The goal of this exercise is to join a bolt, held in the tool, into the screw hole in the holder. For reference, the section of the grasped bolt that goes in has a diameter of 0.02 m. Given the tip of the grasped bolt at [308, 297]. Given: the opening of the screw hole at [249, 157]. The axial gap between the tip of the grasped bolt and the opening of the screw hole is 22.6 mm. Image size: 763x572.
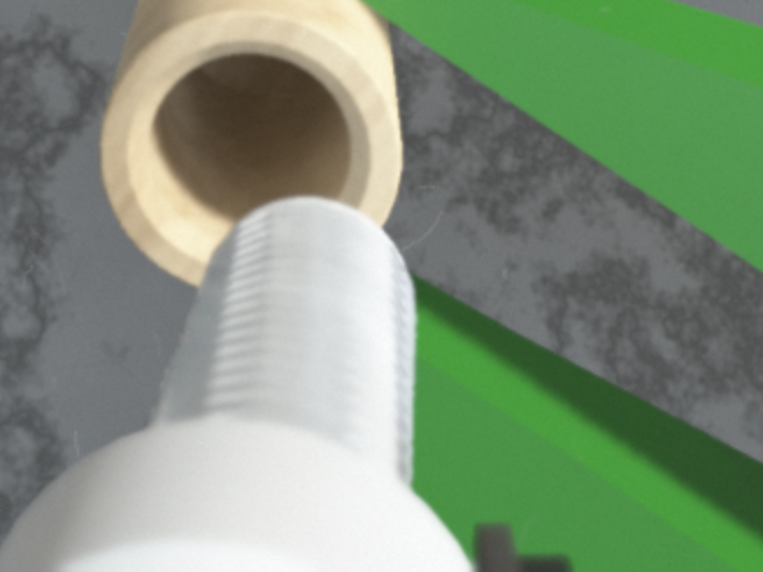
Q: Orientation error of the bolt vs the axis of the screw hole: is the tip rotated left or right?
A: right
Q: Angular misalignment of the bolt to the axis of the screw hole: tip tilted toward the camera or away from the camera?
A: away
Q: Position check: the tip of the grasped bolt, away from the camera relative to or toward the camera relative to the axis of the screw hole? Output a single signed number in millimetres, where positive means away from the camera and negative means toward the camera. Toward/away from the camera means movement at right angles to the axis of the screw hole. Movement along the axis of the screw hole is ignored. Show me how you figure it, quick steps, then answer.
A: Tip at [308, 297], screw hole at [249, 157]
Gap along the axis ≈ 22.6 mm
Pushed straight in, it lands at [309, 199]
Its miss has a component of 38.0 px away from the camera
Scale that way ≈ 9.02 px/mm
Offset = 38.0 / 9.02 = 4.2 mm
Final answer: 4.2
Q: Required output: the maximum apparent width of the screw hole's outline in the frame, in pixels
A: 206 px
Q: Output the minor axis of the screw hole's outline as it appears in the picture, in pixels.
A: 193 px
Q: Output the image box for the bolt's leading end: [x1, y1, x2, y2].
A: [211, 201, 405, 393]
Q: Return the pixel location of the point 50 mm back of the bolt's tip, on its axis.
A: [260, 543]
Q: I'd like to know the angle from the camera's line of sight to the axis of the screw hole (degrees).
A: 22°
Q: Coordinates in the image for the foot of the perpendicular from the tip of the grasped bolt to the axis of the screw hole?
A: [239, 250]
